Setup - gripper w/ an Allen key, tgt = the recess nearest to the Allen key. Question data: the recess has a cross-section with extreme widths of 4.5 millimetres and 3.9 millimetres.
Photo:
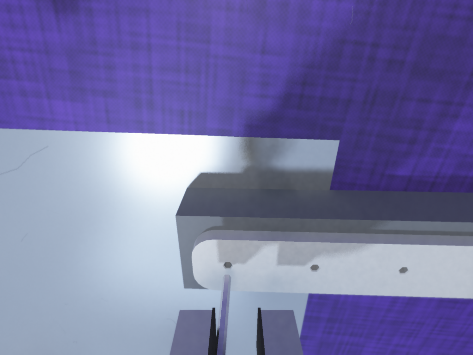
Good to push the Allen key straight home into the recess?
Yes. It's lined up and straight, so guide it straight in.
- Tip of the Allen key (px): (227, 276)
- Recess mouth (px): (227, 265)
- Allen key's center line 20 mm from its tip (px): (223, 313)
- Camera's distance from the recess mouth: 14.7 cm
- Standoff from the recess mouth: 7 mm
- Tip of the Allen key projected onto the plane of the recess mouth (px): (228, 265)
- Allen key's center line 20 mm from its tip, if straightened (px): (223, 313)
